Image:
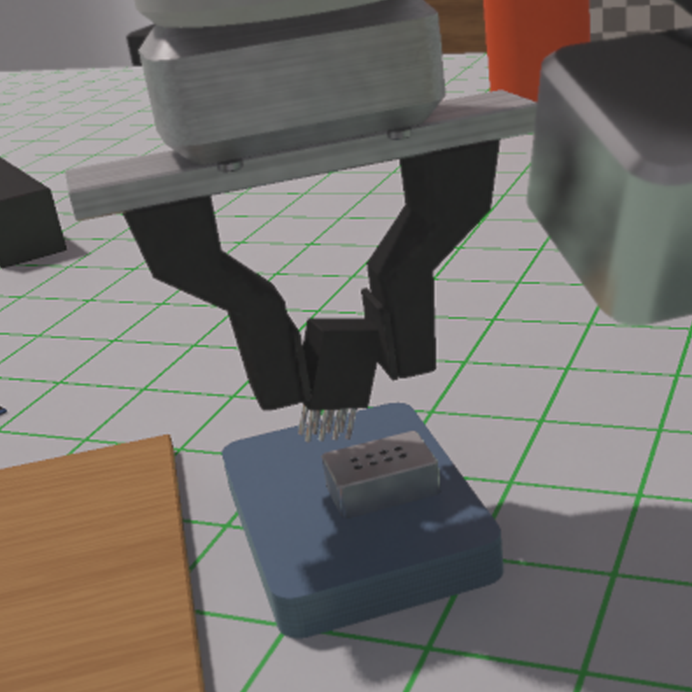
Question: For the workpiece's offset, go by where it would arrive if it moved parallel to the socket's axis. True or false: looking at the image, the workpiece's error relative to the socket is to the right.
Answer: False

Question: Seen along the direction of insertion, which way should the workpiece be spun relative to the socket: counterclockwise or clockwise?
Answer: It should be spun clockwise.

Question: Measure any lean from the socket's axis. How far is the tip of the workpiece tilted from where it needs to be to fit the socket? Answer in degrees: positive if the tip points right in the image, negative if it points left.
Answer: -18°

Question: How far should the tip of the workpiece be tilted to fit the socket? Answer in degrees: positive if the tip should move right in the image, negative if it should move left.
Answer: +18°

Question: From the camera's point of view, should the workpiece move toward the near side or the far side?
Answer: Toward the near side.

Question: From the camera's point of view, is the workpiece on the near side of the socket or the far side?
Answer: The far side.

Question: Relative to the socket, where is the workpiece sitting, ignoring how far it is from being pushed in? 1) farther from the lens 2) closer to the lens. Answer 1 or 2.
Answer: 1

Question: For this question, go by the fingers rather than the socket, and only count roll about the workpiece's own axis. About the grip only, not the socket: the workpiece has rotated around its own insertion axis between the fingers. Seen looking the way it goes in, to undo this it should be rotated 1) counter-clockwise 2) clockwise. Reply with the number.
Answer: 2

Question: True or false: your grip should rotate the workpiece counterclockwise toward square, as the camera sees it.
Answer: False

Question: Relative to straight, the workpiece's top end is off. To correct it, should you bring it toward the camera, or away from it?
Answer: toward

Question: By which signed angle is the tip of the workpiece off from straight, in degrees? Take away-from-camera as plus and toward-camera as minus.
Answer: -3°
